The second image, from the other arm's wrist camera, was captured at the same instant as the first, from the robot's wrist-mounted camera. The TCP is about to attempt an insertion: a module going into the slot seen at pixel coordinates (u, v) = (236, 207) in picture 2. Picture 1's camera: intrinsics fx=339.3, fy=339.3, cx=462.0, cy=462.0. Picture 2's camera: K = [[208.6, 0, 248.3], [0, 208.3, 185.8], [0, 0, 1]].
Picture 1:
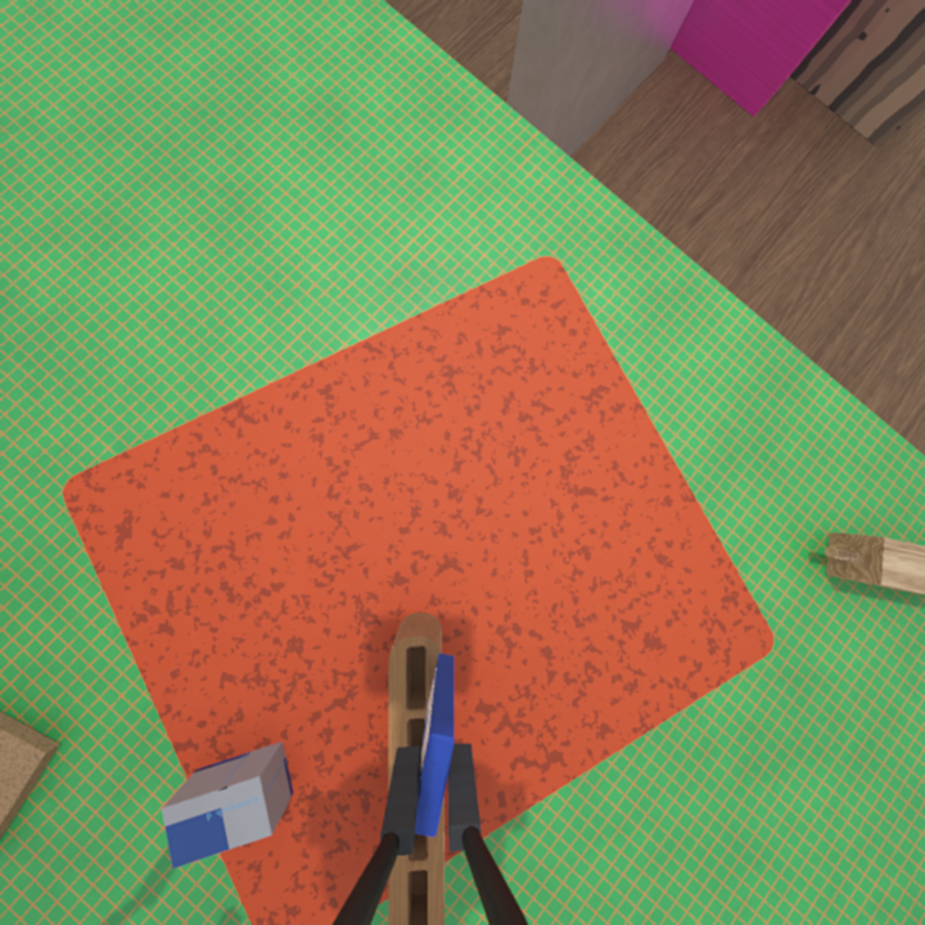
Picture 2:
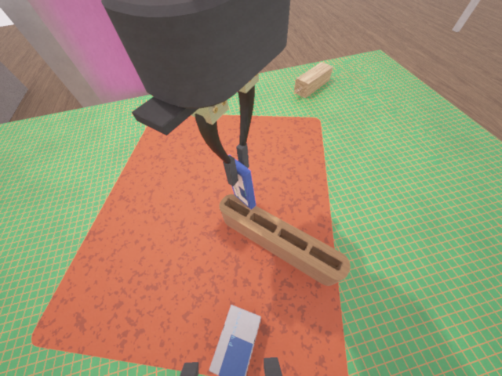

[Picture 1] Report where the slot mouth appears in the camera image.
(416, 678)
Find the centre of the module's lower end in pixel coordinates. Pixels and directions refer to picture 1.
(440, 684)
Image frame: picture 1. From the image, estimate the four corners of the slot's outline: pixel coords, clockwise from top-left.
(407, 647), (425, 646), (426, 709), (407, 710)
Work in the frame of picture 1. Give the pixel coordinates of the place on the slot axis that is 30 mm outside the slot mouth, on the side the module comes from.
(411, 712)
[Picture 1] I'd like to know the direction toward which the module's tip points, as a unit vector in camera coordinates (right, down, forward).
[-0.02, 0.14, 0.99]
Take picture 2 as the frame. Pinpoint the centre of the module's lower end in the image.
(245, 199)
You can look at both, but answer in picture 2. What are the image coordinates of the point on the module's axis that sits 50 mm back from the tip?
(239, 176)
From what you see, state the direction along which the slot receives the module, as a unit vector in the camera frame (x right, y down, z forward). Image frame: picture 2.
[0.06, 0.55, 0.84]
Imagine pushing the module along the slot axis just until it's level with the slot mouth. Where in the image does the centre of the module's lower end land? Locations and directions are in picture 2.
(245, 200)
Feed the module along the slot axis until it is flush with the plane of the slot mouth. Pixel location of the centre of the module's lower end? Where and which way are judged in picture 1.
(440, 683)
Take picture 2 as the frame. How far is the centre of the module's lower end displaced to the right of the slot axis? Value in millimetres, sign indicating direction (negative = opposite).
11.5
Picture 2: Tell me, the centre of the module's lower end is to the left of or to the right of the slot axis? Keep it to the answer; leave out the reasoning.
right
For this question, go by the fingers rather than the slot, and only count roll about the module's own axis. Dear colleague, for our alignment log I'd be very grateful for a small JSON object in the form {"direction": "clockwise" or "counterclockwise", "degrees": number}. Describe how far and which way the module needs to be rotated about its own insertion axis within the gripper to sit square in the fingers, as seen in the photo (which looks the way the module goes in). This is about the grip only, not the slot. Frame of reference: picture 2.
{"direction": "counterclockwise", "degrees": 13}
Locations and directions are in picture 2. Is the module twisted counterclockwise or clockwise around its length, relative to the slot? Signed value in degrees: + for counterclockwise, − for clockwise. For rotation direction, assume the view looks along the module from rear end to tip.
-13
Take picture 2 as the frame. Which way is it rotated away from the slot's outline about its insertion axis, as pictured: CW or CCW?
CW
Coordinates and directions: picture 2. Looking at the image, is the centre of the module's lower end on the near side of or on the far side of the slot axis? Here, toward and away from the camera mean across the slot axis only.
far side
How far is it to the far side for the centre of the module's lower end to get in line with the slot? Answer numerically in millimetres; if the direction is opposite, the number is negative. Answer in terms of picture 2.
-7.6
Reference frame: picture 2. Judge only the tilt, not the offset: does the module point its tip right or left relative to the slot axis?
right
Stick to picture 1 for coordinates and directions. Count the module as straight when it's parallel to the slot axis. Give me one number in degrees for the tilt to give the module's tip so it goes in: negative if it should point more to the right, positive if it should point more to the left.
+2°
